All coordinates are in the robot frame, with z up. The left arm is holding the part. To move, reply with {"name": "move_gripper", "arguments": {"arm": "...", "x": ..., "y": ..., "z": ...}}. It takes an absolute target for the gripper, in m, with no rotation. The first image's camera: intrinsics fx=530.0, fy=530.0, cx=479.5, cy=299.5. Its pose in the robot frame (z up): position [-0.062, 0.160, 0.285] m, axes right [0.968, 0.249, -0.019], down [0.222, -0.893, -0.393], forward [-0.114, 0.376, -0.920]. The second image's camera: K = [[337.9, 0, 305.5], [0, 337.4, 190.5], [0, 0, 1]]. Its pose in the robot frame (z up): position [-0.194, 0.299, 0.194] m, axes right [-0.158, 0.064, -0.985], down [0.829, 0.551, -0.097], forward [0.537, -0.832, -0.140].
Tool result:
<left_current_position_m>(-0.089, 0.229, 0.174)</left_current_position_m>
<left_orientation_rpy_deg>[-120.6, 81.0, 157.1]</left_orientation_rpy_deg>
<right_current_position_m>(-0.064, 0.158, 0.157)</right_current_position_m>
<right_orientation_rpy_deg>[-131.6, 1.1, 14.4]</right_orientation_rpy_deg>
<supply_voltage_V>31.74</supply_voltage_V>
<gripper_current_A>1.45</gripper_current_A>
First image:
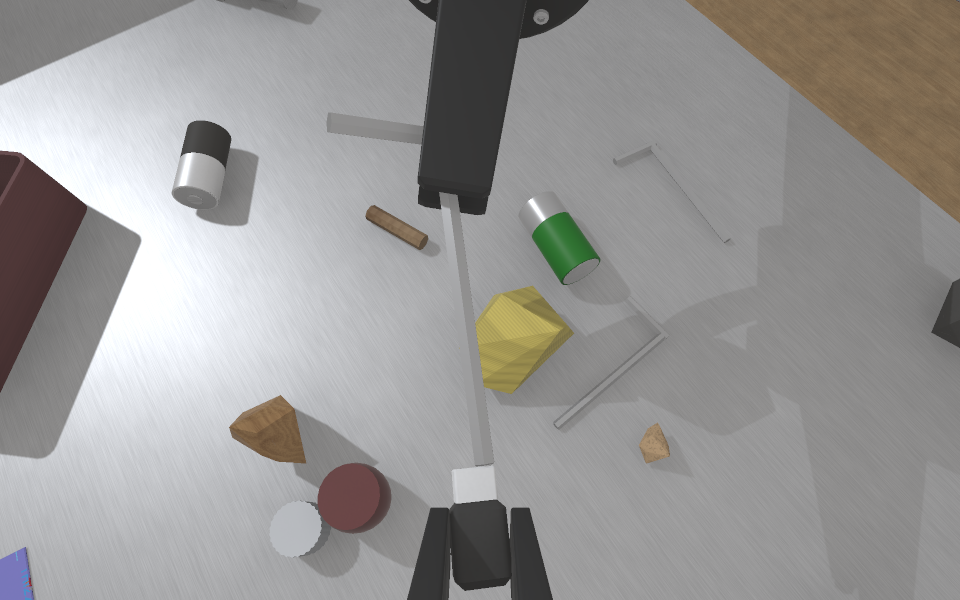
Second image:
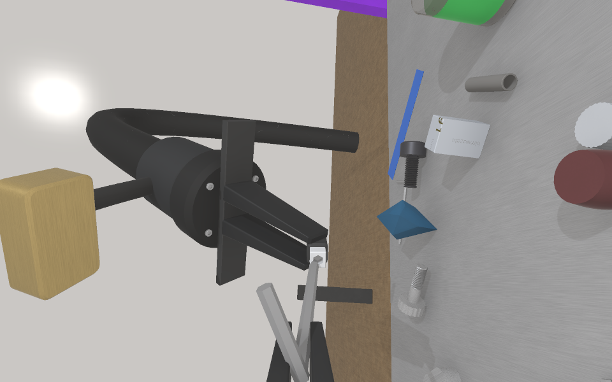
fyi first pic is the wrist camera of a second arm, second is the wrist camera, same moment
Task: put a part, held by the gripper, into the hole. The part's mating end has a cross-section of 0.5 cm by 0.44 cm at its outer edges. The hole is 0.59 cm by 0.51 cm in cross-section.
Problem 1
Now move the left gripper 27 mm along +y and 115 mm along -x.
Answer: {"name": "move_gripper", "arguments": {"arm": "left", "x": -0.204, "y": 0.256, "z": 0.174}}
